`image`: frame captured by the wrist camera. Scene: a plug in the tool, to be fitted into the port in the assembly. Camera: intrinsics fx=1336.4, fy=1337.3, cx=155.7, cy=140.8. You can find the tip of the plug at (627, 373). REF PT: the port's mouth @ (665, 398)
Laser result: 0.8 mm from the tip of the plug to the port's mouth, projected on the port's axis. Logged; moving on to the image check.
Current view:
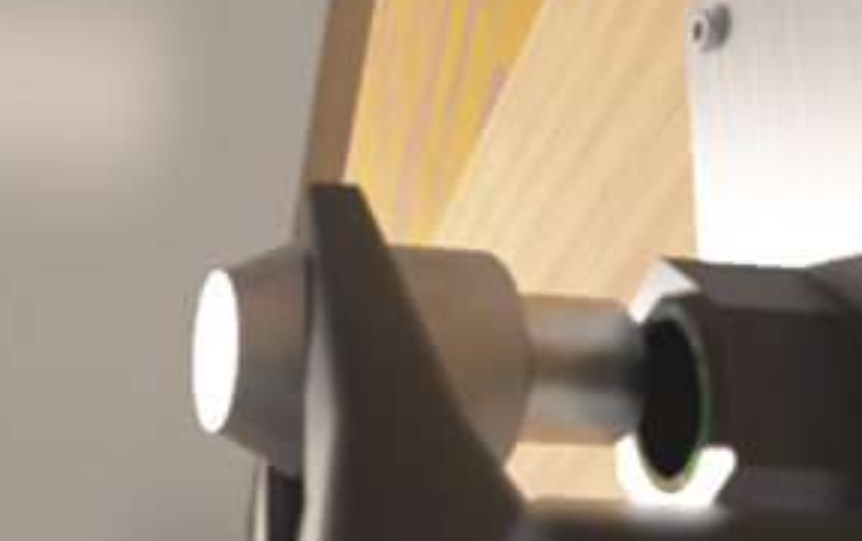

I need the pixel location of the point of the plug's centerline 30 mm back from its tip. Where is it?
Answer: (295, 354)
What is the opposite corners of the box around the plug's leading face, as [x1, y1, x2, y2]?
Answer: [600, 321, 655, 424]
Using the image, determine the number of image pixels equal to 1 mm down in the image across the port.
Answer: 12.4
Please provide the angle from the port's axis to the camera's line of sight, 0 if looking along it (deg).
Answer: 66 deg
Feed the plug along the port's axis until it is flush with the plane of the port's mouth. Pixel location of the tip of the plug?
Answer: (636, 373)
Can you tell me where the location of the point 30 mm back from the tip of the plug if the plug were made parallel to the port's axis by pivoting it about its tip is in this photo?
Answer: (284, 352)
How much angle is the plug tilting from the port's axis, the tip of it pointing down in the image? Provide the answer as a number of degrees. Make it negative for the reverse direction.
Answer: 0
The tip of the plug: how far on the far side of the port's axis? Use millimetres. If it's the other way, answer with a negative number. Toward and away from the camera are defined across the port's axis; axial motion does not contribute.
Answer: 6
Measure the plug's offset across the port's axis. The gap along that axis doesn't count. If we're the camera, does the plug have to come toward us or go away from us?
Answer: toward us
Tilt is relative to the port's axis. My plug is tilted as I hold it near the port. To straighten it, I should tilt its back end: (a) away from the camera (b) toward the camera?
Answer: a
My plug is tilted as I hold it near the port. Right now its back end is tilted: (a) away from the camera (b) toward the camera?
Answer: b
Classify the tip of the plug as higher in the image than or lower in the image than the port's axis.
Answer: higher
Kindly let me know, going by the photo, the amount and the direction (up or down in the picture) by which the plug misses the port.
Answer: Up, 2 mm
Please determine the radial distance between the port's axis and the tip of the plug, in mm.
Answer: 6 mm
